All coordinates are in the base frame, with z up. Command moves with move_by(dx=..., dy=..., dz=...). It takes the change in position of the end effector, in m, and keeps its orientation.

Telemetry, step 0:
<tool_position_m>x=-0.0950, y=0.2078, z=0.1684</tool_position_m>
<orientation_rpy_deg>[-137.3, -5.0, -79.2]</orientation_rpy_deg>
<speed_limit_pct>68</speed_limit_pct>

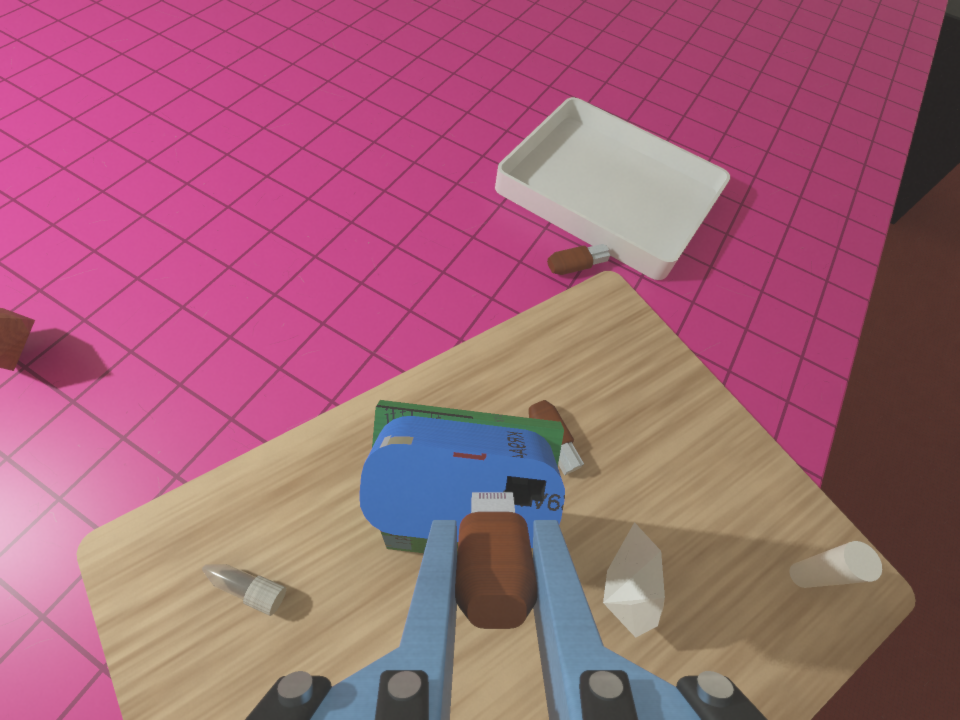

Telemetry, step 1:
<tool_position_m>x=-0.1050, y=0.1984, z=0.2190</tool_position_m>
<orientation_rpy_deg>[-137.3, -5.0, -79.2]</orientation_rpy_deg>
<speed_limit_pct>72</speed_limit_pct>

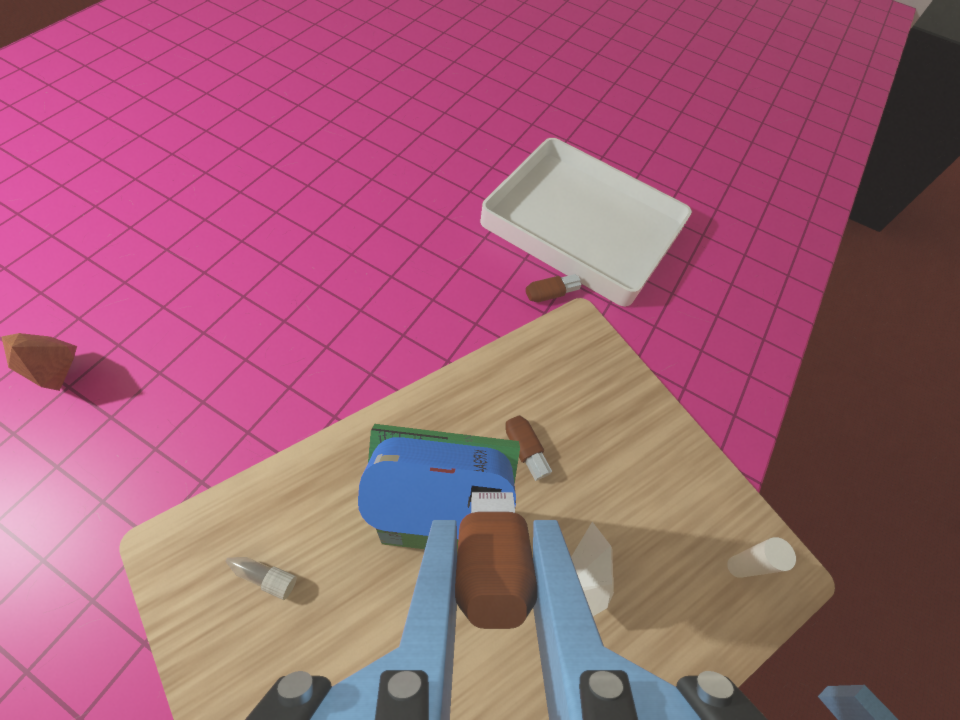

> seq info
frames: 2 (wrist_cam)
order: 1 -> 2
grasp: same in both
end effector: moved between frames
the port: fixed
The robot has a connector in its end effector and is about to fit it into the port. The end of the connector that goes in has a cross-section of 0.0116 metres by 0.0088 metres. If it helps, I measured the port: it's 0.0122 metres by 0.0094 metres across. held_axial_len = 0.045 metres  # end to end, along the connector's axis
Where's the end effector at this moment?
x=-0.1050, y=0.1984, z=0.2190
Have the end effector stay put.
move_by(dx=0.0000, dy=0.0000, dz=0.0000)
